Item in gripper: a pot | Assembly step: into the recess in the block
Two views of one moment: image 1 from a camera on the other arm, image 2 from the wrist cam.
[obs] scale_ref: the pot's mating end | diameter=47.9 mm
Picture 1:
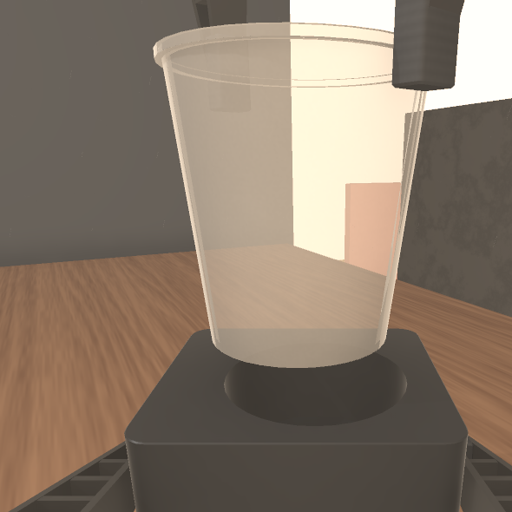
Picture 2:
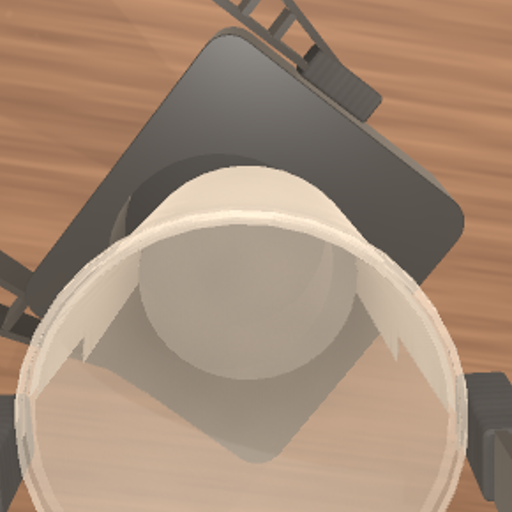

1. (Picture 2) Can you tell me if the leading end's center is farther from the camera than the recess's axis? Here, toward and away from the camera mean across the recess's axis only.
no
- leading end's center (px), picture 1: (299, 332)
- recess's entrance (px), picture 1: (315, 377)
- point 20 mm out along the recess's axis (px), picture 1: (315, 308)
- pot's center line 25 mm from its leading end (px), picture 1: (299, 243)
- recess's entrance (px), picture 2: (220, 264)
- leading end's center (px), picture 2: (248, 276)
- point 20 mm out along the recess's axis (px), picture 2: (216, 293)
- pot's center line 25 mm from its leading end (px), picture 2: (246, 319)
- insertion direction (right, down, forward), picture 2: [-0.02, -0.20, 0.98]
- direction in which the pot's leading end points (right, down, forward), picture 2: [-0.02, -0.22, 0.98]
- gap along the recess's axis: 0.012 m
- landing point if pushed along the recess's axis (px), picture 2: (249, 260)
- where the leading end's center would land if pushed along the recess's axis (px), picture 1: (300, 370)

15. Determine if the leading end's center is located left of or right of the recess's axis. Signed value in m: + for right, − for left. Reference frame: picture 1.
-0.004

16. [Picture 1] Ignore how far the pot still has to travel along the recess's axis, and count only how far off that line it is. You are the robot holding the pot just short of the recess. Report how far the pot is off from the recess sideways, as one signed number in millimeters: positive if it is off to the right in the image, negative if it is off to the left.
-4 mm
